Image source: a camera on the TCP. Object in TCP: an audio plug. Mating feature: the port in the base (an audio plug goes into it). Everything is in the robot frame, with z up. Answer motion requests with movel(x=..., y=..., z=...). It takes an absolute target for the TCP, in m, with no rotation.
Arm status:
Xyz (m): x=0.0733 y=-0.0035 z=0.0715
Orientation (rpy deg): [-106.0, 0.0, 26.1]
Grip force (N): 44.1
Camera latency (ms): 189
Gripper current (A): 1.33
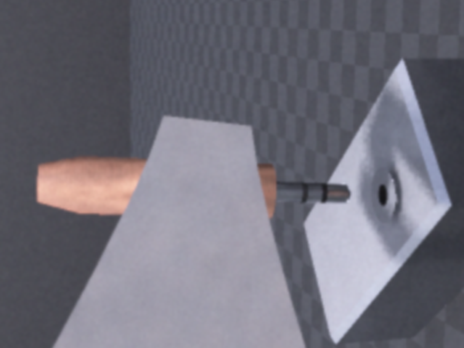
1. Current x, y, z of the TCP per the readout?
x=0.0733 y=-0.0035 z=0.0715
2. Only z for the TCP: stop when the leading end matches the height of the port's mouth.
movel(x=0.0733, y=-0.0035, z=0.0652)
